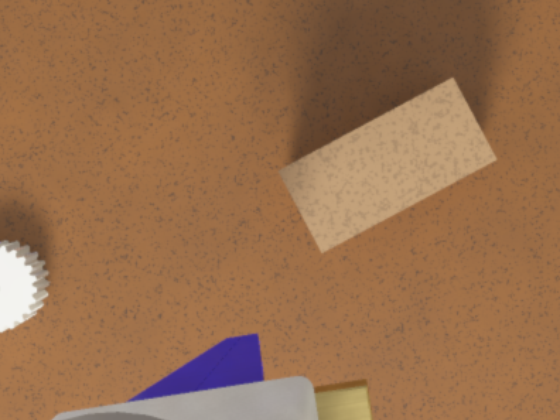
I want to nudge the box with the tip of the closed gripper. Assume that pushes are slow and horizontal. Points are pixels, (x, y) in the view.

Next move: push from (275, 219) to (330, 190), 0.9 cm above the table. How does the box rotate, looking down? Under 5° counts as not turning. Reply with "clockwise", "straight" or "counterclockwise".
straight
